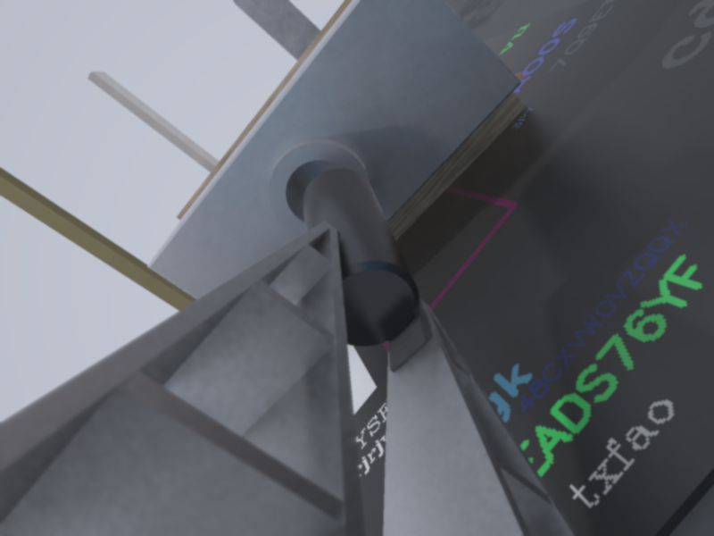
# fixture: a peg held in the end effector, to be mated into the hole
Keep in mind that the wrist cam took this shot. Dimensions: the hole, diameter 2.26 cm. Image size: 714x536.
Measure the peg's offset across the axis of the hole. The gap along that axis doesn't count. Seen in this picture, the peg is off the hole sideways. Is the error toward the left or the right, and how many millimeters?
Toward the right, 5.9 mm
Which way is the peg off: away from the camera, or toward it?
toward
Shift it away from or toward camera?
Away
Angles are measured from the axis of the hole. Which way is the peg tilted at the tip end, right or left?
Left
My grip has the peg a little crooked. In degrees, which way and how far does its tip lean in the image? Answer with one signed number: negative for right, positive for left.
6°
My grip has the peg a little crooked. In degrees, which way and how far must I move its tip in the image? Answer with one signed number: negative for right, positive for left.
-6°
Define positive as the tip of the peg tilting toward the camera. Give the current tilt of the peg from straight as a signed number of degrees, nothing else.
4
